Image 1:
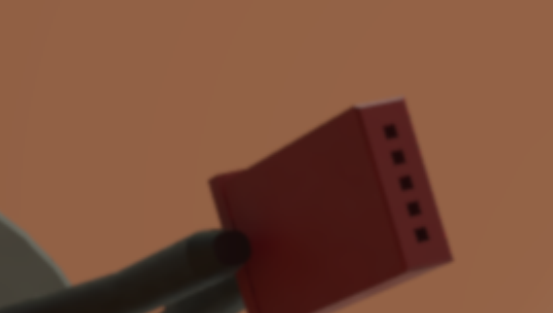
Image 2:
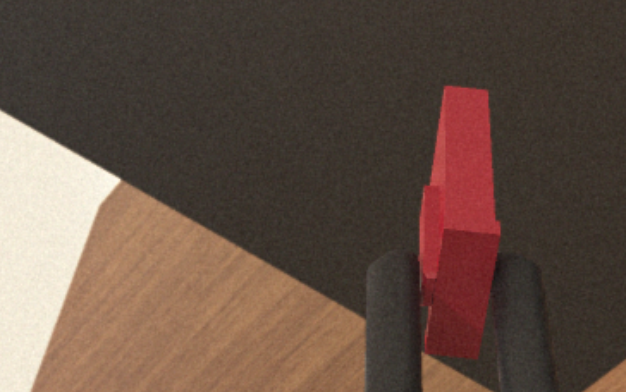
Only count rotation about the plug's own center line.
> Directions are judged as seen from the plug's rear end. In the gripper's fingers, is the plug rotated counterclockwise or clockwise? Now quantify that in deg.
clockwise, 5°

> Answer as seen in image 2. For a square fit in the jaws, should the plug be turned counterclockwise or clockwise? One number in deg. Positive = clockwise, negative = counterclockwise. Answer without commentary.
-5

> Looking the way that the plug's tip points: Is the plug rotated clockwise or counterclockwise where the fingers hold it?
clockwise
